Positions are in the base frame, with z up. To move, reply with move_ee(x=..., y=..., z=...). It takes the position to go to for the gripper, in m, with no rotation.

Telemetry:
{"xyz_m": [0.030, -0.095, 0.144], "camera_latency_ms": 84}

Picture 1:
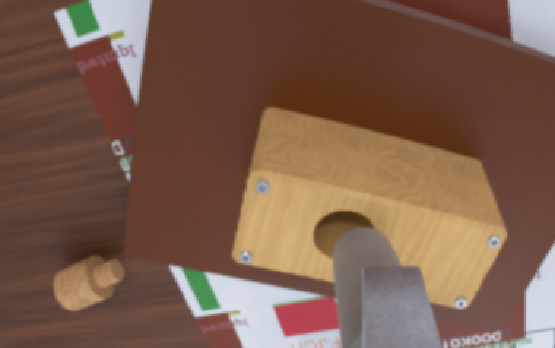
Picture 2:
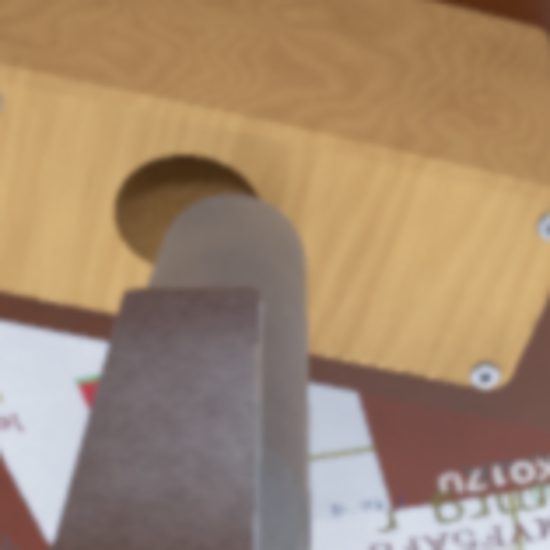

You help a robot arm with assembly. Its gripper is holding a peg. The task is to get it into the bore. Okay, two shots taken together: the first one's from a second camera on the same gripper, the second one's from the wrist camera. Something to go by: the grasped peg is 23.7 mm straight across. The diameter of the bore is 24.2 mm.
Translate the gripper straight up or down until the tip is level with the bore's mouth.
move_ee(x=0.030, y=-0.095, z=0.140)

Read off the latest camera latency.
84 ms

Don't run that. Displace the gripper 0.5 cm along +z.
move_ee(x=0.030, y=-0.095, z=0.149)
